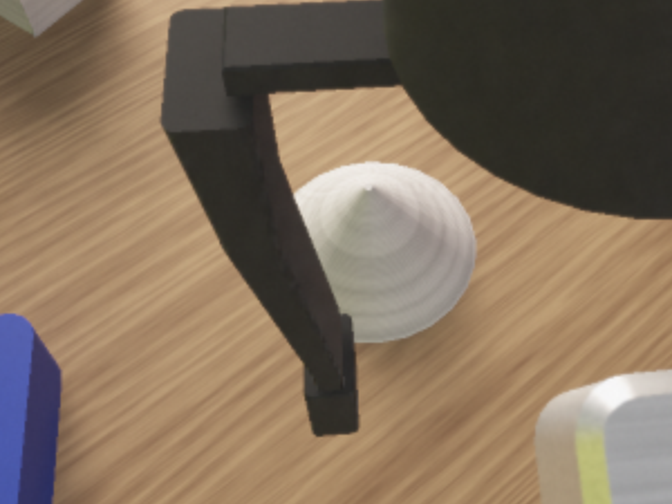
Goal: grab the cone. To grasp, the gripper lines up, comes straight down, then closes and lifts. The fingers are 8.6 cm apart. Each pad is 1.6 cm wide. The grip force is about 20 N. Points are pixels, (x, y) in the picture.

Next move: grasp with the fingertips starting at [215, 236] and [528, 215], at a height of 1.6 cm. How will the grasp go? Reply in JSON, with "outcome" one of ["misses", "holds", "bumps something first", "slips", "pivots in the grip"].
{"outcome": "slips"}
